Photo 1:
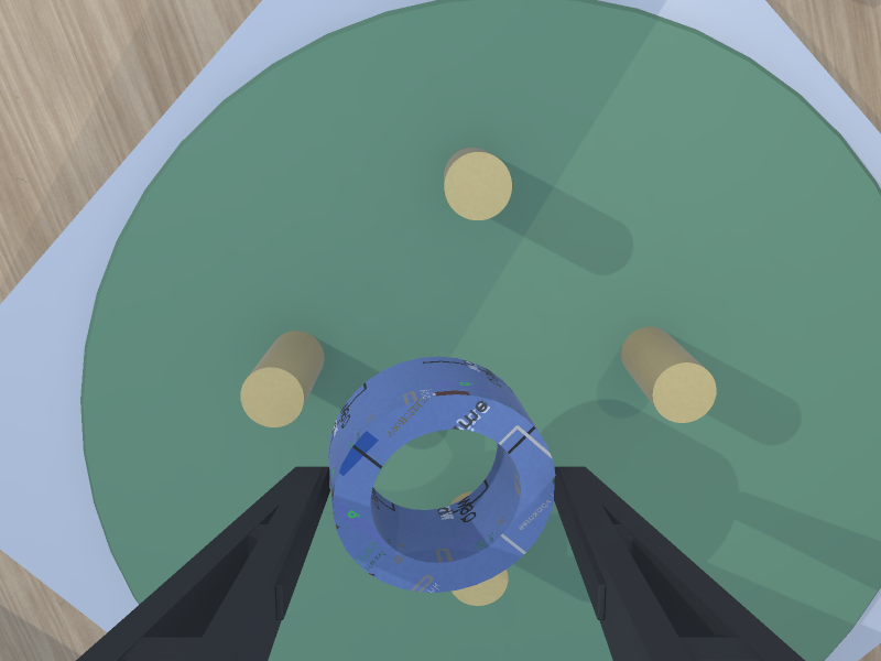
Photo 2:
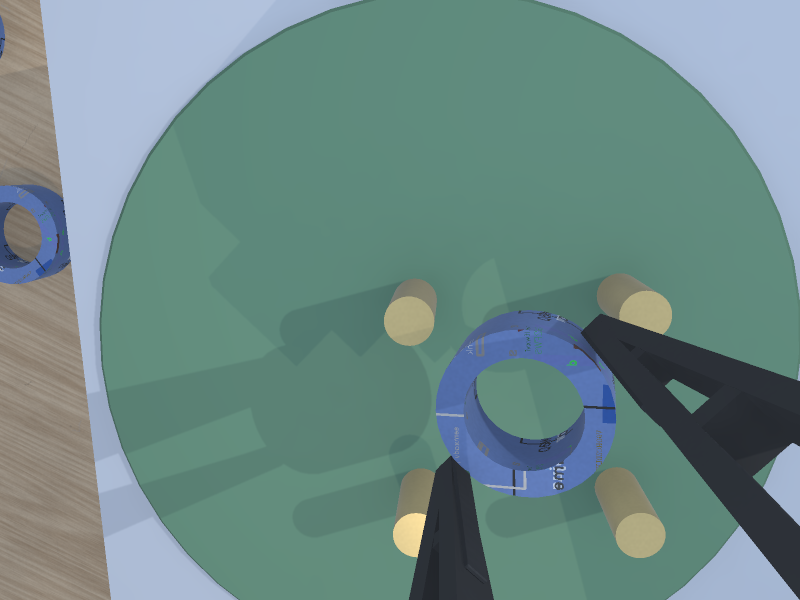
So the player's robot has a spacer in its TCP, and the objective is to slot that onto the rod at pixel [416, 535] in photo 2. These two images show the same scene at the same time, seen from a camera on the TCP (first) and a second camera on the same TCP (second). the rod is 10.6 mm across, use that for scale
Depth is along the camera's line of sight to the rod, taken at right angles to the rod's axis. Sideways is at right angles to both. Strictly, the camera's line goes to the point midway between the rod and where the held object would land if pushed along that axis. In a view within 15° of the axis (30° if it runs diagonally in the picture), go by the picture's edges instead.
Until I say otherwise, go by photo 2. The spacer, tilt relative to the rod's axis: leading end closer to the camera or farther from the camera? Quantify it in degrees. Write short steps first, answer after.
If it were straight, the spacer would be seen about 18° from end-on
It's seen about 21° from end-on
Its back end leans 21 - 18 = 3° farther from the camera, so its leading end points closer to the camera
Final answer: 3° closer
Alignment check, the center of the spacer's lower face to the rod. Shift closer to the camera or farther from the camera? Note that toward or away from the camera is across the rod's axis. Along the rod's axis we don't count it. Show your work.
Photo 2: leading end at [530, 388], rod at [416, 535]
Photo 1: leading end at [430, 450], rod at [684, 393]
Let g be the gap along the axis, d the offset away from photo 2's camera, and s the offset to the right in photo 2
s ≈ 25.7 mm
In photo 2 it looks -30.7 mm out along the axis: 0.48 g + 0.87 d - 0.14 s = -30.7
In photo 1 it looks -36.1 mm across the axis (right is positive): 1.0 d - 0.08 s = -36.1
Solving: g = 5.2 mm, d = -34.0 mm
Final answer: Farther
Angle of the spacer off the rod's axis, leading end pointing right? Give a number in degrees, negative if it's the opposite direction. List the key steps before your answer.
Leading end at [530, 388]
10 mm back along its center line: [525, 406]
If it were straight, that would be at [536, 404]
The difference has a component of 10.5 px left
At about 5.34 px/mm, that's 10.5 / 5.34 = 2.0 mm
Its back end leans asin(2.0 / 10) = 12° that way, so its leading end points right
Final answer: 12
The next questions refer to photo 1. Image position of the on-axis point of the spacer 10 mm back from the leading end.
[441, 482]
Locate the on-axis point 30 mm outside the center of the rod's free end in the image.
[752, 467]
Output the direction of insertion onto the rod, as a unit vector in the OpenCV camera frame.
[0.00, -0.25, 0.97]
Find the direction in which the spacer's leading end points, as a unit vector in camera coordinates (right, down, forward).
[-0.18, -0.34, 0.92]
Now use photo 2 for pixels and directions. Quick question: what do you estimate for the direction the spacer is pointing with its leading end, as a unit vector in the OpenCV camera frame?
[0.26, -0.23, 0.94]
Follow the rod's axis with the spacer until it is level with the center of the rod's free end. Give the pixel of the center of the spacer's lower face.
[528, 380]
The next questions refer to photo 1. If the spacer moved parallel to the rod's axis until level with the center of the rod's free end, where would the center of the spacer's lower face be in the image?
[430, 437]
